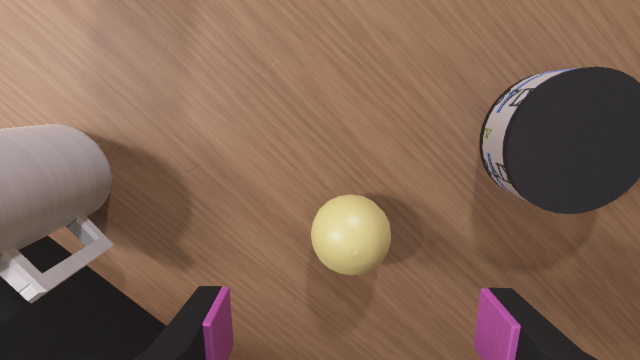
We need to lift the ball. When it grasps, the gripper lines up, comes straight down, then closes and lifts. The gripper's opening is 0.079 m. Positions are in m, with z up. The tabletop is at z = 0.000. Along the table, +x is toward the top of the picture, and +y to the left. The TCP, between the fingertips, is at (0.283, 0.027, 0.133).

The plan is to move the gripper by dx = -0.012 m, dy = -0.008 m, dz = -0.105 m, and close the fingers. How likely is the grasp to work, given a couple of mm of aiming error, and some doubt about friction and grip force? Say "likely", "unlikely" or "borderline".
likely

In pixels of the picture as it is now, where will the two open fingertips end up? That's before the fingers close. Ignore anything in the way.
(289, 228) and (413, 228)

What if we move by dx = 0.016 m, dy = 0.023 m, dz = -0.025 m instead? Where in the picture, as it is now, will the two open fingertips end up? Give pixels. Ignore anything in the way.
(187, 238) and (391, 239)

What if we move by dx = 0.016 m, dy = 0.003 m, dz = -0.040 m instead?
(246, 224) and (431, 225)

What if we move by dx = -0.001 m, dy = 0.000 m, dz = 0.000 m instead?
(232, 317) and (476, 319)

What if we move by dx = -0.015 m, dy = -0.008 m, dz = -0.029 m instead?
(270, 303) and (459, 304)

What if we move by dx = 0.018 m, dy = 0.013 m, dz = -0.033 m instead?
(219, 226) and (412, 226)

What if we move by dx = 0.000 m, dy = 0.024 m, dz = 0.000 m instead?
(157, 315) and (400, 316)
